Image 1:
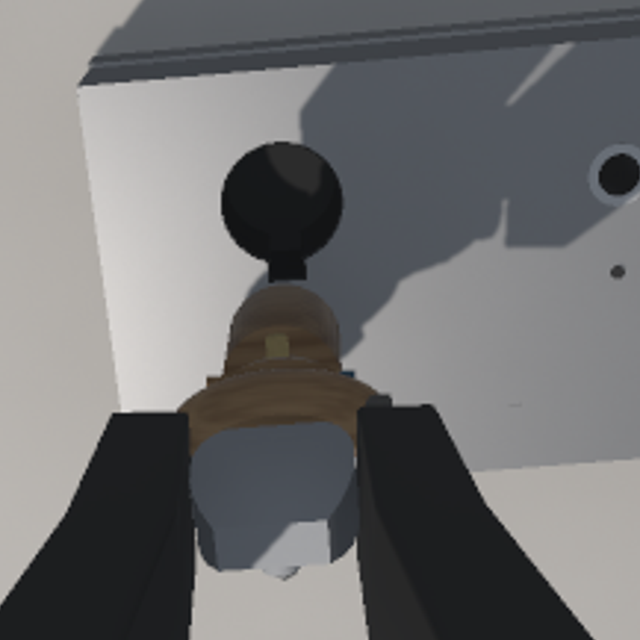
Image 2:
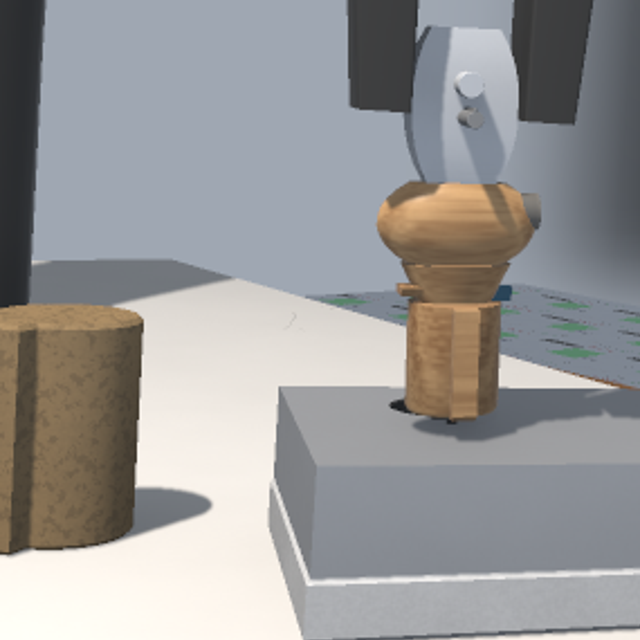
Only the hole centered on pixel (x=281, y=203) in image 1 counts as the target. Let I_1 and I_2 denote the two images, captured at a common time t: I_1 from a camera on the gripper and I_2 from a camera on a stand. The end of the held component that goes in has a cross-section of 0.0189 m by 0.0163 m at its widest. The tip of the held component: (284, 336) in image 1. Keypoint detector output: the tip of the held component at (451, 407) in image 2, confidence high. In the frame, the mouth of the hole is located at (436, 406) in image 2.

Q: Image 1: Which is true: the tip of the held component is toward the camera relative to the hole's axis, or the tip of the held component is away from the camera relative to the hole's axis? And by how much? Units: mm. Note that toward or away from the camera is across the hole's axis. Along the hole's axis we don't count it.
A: Away, 18.7 mm

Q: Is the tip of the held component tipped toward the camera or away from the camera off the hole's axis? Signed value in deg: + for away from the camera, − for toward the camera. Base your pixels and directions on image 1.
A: -0.8

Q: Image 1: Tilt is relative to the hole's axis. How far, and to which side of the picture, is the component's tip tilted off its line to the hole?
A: 2.1° to the right

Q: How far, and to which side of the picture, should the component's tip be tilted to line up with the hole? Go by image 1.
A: 2.1° to the left
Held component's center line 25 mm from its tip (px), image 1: (280, 399)
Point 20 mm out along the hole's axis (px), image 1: (284, 239)
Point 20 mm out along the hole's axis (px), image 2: (443, 301)
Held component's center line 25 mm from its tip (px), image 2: (455, 267)
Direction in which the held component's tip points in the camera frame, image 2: [-0.05, 0.99, 0.10]
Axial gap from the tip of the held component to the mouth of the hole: 3.8 mm
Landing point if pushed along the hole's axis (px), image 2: (449, 428)
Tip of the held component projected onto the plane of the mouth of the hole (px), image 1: (284, 328)
